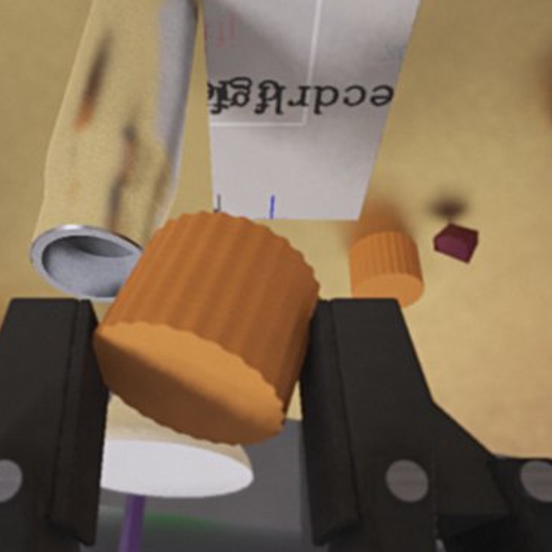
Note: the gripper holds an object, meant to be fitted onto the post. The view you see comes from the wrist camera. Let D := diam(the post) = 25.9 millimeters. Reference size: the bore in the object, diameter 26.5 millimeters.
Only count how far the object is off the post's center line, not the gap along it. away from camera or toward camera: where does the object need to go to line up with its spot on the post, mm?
away from camera, 19.8 mm
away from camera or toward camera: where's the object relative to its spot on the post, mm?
toward camera, 19.8 mm
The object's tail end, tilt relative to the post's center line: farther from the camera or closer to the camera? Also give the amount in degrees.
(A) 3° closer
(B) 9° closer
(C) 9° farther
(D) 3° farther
A
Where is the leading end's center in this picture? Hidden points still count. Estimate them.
(231, 283)
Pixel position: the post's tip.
(93, 268)
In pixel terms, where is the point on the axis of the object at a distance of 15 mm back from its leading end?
(199, 353)
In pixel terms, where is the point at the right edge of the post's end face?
(153, 277)
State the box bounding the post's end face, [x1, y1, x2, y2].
[32, 228, 153, 302]
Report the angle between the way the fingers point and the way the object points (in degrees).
21
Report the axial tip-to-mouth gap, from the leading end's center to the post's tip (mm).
12.8
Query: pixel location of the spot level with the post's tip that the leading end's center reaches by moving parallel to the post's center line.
(234, 224)
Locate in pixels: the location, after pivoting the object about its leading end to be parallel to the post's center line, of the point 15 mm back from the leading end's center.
(227, 363)
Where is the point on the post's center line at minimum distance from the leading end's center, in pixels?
(82, 322)
